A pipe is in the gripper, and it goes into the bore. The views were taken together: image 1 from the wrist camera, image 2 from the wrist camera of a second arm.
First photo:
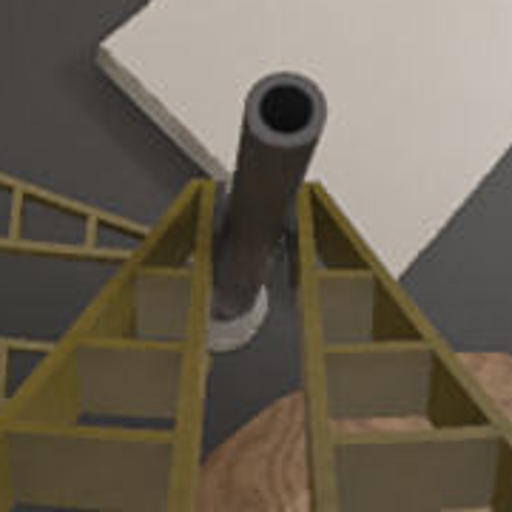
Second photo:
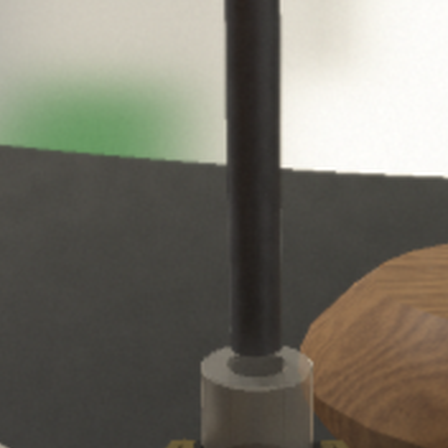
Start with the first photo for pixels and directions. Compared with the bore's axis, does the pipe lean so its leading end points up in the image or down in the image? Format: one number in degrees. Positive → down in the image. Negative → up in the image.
+0.5
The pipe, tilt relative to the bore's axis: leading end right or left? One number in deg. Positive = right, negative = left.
+1.0
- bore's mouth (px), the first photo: (222, 299)
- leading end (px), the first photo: (234, 298)
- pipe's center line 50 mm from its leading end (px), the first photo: (249, 245)
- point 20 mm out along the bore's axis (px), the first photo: (227, 283)
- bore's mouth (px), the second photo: (257, 364)
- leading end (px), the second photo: (256, 346)
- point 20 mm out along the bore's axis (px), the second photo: (256, 239)
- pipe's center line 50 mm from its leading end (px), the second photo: (252, 19)
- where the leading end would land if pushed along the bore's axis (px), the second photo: (256, 358)
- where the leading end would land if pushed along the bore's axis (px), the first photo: (234, 299)
